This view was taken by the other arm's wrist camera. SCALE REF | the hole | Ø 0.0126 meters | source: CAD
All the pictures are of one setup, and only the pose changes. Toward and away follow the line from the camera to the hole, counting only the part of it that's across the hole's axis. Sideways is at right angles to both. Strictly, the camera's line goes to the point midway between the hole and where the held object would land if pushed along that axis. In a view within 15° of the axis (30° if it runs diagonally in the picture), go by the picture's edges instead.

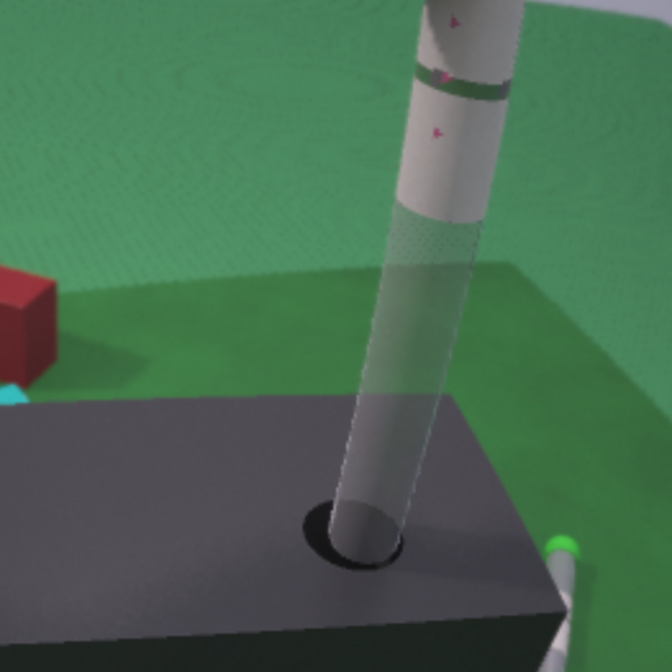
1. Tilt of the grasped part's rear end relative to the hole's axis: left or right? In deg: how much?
0 deg
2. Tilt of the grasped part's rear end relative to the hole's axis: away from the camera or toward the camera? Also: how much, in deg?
0 deg

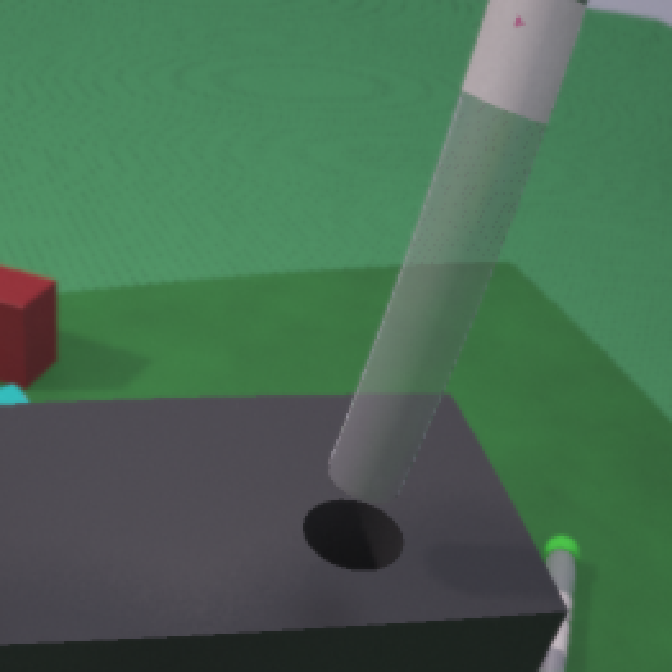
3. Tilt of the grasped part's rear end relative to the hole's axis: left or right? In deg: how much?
right, 8 deg
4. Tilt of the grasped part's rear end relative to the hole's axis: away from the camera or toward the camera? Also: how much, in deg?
away, 10 deg

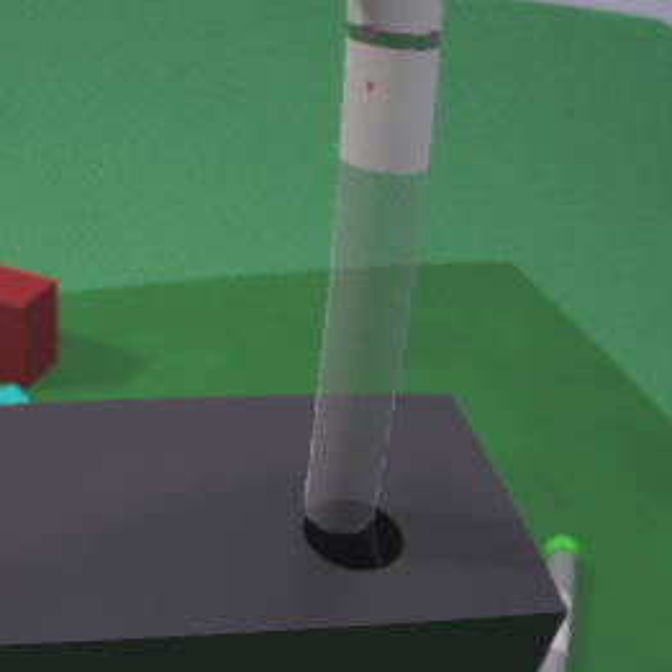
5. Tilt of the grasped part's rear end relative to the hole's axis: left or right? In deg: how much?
left, 3 deg
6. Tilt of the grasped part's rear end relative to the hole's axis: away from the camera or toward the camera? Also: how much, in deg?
away, 3 deg

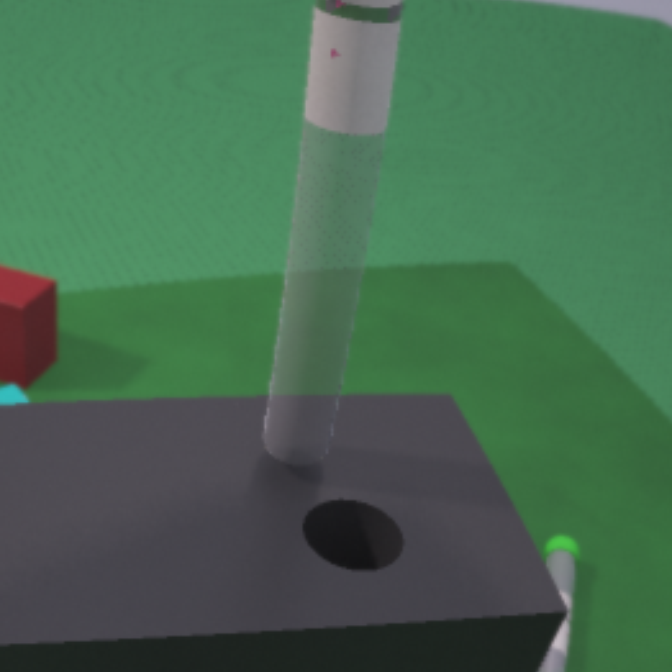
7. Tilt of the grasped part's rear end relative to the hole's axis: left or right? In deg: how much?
0 deg
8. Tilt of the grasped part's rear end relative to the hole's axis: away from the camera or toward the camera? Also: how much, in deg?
0 deg

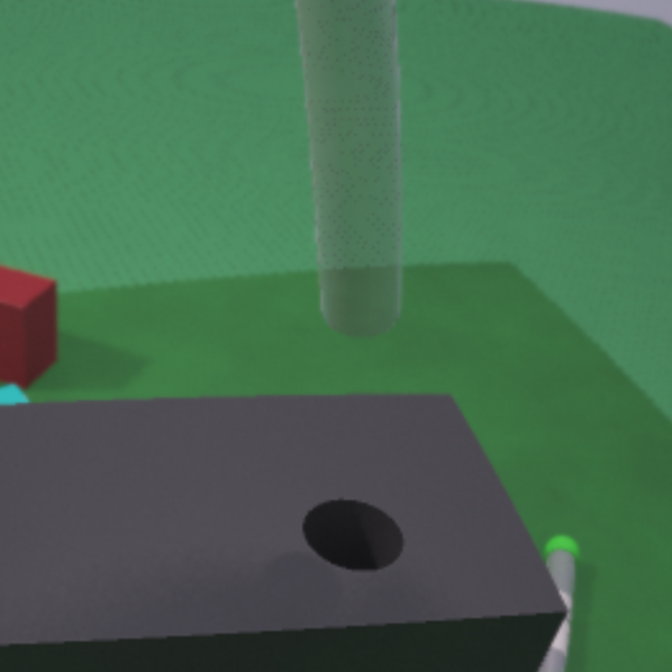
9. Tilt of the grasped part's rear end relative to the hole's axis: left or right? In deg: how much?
left, 9 deg
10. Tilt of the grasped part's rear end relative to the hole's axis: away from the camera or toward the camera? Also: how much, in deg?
toward, 11 deg

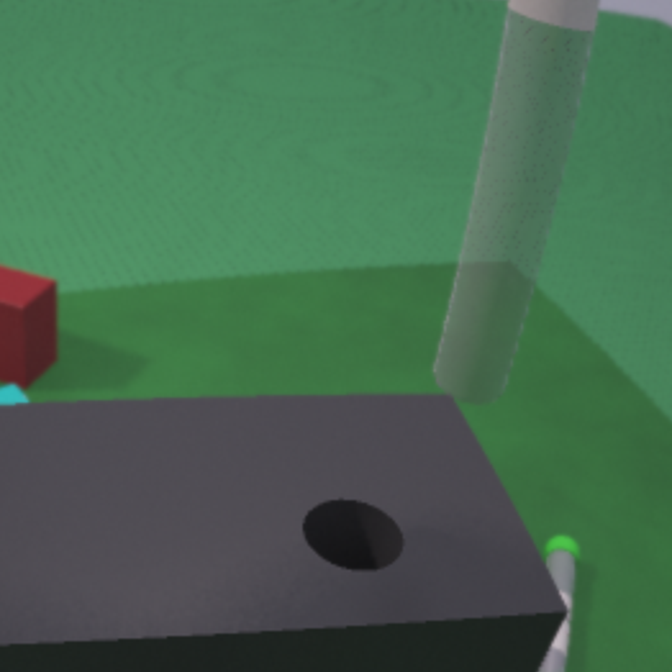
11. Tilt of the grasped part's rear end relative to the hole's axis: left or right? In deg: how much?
0 deg
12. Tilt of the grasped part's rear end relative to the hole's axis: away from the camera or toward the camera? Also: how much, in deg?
0 deg

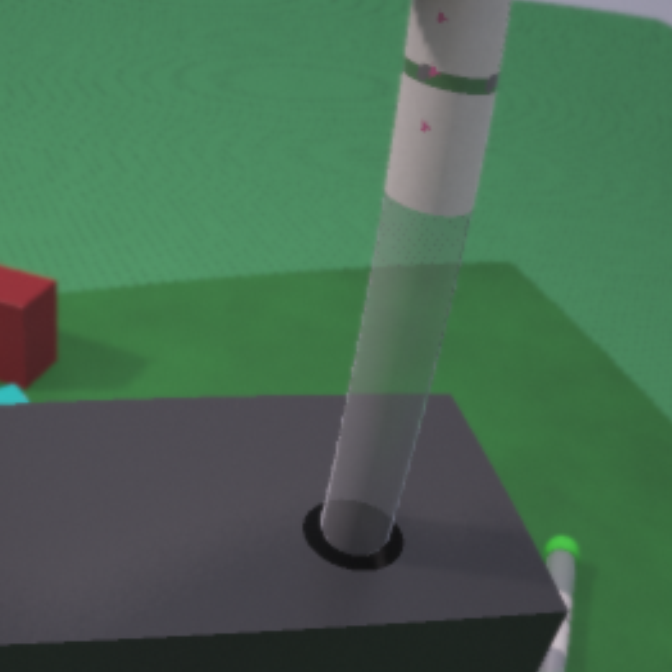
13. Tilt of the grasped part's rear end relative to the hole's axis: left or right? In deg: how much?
0 deg
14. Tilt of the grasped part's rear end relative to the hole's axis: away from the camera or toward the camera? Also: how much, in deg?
0 deg

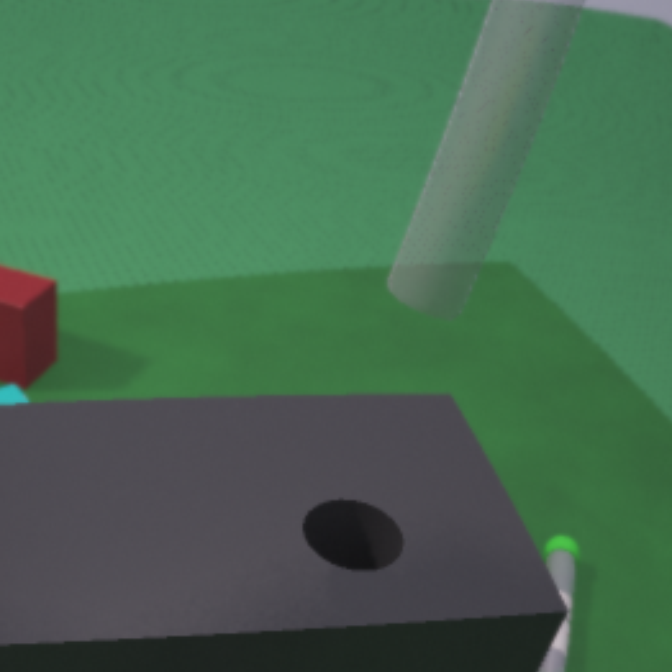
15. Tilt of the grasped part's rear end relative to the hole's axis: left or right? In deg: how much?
right, 10 deg
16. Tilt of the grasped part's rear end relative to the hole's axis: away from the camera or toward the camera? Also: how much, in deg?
away, 12 deg
